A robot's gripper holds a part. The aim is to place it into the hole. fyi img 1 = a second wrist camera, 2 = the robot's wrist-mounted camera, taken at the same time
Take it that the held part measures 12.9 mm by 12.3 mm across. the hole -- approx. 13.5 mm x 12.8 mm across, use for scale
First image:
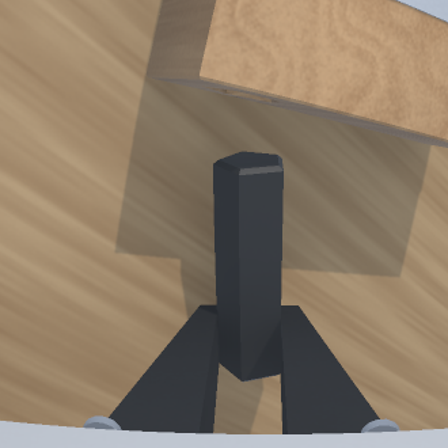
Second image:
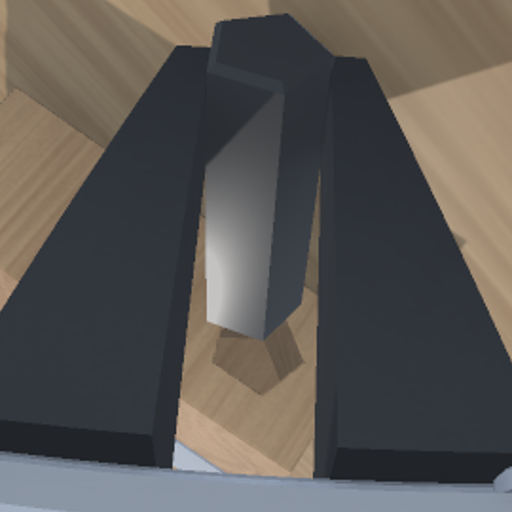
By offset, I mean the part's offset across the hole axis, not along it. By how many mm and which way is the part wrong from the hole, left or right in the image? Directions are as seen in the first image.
3.8 mm right
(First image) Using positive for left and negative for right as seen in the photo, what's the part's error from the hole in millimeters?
-3.8 mm
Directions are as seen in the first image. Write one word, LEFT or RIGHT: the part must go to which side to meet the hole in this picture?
LEFT
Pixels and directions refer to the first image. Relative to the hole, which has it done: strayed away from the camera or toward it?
away
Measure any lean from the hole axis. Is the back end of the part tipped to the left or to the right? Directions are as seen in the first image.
right
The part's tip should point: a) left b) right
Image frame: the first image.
b
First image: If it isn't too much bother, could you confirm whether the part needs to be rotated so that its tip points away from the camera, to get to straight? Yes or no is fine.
Yes
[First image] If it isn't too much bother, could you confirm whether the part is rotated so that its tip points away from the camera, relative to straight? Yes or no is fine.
No
